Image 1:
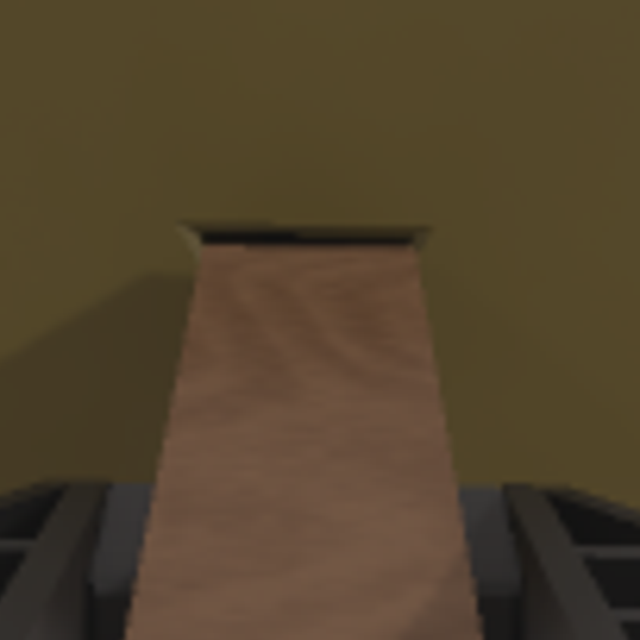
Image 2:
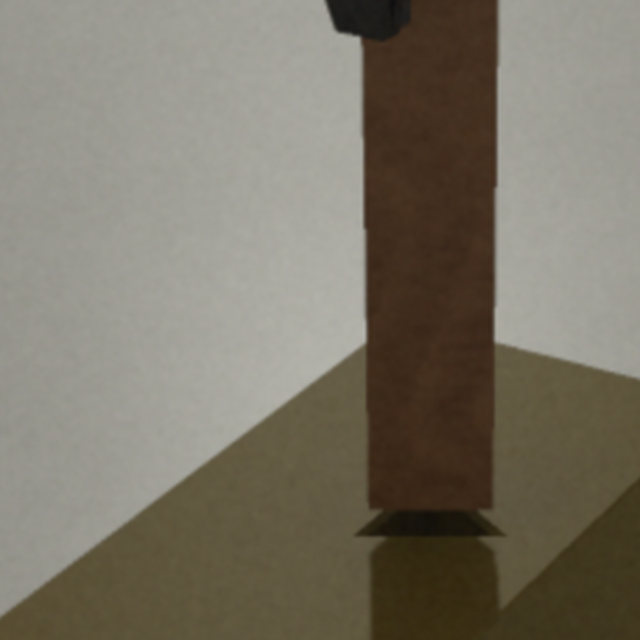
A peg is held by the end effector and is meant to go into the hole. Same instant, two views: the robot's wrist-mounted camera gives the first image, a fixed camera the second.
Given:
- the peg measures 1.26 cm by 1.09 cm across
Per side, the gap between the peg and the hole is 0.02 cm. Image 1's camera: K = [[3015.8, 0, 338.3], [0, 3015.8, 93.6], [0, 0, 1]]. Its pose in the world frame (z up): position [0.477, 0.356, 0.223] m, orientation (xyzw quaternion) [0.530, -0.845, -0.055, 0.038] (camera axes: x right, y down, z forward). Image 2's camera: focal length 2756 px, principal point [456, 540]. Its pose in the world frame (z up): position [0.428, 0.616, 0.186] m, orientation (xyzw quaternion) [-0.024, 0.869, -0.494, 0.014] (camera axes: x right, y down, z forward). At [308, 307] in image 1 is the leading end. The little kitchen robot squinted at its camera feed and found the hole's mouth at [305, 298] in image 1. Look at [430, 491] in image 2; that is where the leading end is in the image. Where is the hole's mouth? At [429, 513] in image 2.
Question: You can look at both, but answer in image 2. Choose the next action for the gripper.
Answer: It's lined up and straight, so push it straight in.
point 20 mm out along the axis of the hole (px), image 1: [303, 372]
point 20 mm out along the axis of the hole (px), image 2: [428, 338]
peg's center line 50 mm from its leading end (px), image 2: [429, 24]
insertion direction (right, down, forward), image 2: [0.00, 0.86, 0.51]
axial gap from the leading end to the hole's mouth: 0.25 cm
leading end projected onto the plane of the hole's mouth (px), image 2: [430, 512]
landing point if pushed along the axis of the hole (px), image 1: [308, 298]
